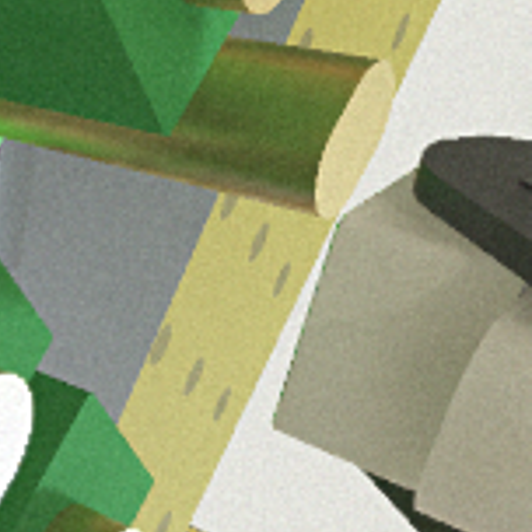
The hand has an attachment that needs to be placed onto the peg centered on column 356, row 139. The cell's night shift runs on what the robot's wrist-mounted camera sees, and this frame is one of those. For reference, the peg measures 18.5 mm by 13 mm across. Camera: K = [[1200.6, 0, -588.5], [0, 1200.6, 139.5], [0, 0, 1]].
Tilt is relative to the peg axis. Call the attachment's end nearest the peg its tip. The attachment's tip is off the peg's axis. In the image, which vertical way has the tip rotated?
Up
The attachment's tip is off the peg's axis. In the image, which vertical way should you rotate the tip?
Down
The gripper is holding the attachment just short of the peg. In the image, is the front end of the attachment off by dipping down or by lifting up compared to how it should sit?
up
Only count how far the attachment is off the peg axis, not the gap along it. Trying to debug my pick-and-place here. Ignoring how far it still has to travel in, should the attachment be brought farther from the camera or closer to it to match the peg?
Farther
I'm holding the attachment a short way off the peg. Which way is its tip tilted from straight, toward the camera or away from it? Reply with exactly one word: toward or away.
toward
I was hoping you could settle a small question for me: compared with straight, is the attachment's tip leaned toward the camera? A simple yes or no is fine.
Yes
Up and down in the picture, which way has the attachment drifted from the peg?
Down
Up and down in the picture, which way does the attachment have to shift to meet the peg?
Up
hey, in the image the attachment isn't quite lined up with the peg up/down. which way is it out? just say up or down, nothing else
down
